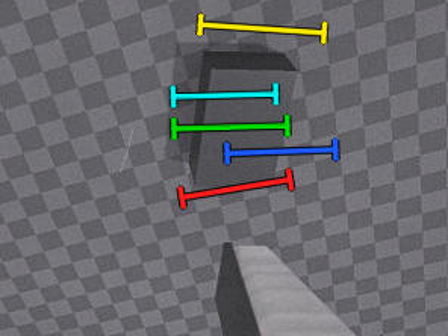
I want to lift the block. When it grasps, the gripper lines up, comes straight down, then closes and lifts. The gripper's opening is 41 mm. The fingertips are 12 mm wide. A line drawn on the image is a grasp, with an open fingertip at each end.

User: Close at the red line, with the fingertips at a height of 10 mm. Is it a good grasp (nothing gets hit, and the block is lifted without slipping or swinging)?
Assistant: No.
